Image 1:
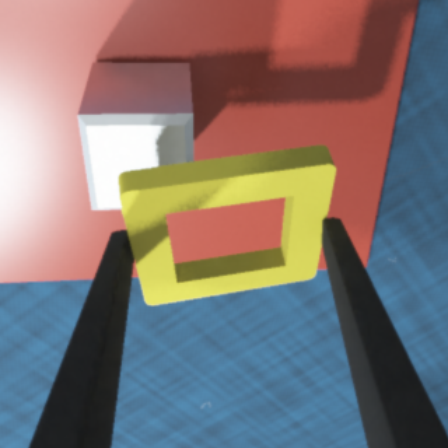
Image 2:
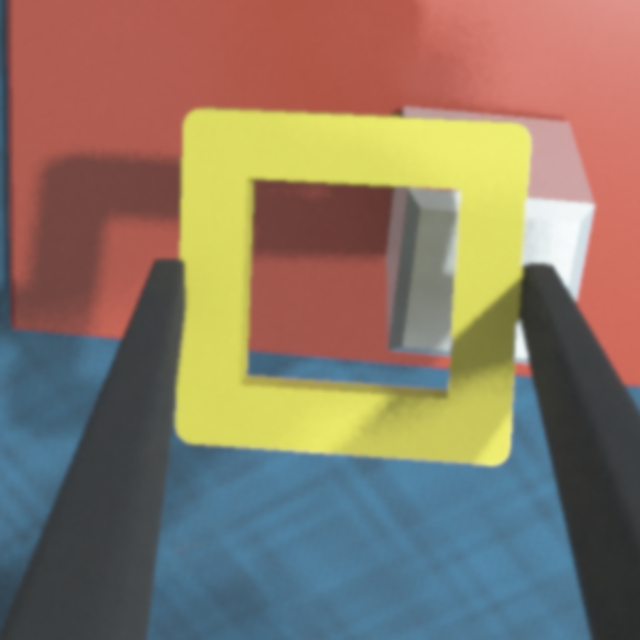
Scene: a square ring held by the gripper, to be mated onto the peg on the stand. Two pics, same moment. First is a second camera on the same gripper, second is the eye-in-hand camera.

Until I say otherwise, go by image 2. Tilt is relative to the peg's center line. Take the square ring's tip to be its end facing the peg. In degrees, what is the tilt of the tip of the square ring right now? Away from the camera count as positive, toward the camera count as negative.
+18°
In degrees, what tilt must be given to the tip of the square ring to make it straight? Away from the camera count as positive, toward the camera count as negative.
-18°
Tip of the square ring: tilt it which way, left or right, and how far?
3° to the left
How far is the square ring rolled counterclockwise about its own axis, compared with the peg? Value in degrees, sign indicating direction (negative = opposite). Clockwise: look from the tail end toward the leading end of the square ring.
+4
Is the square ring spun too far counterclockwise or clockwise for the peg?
Counterclockwise
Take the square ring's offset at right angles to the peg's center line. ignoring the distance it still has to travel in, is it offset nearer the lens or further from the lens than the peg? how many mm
nearer the lens, 9 mm
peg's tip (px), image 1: [139, 168]
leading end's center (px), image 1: [227, 222]
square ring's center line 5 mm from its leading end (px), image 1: [230, 239]
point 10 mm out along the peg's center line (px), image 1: [138, 190]
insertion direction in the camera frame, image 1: [-0.12, -0.60, 0.79]
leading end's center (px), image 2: [351, 282]
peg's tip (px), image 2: [489, 286]
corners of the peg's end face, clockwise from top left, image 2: [420, 207], [579, 222], [553, 360], [402, 346]
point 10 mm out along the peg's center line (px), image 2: [493, 319]
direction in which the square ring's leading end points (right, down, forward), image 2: [0.12, -0.19, 0.97]
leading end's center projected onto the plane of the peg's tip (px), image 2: [353, 234]
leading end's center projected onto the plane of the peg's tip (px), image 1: [222, 187]
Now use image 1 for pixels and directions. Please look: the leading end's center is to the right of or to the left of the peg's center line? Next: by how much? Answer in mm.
20 mm right
